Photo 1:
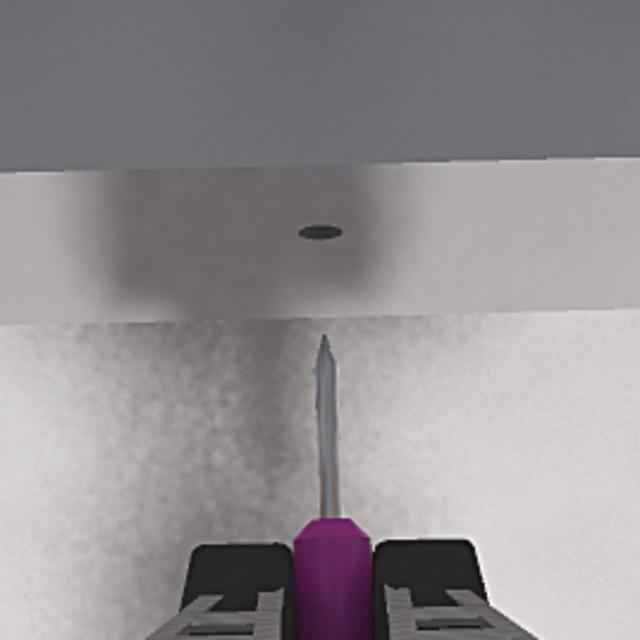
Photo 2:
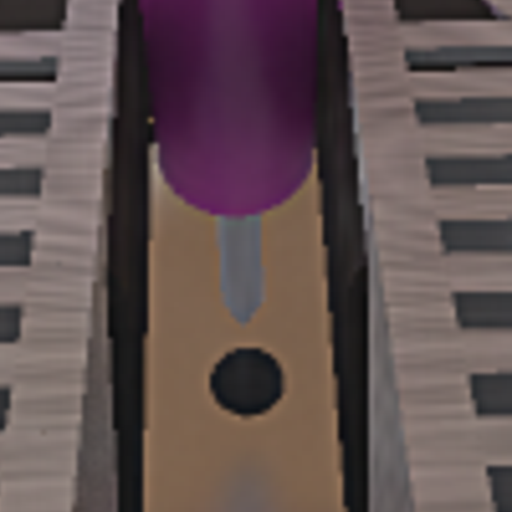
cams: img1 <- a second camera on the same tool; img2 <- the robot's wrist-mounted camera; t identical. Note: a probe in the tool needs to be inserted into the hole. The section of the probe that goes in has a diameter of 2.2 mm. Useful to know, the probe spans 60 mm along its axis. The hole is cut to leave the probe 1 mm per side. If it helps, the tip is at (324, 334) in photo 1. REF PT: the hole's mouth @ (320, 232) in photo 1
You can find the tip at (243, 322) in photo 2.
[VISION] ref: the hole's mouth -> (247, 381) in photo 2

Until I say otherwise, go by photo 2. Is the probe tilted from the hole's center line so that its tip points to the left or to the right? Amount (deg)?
0°
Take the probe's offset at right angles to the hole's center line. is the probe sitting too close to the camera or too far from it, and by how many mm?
too close to the camera, 1.0 mm
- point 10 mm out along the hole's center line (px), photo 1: (323, 338)
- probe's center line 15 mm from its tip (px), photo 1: (330, 494)
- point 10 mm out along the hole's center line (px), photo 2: (245, 304)
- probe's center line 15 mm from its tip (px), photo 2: (237, 188)
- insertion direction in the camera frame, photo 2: [0.01, 0.52, 0.85]
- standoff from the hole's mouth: 9.8 mm
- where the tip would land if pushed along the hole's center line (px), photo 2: (245, 397)
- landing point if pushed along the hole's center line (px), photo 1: (321, 229)
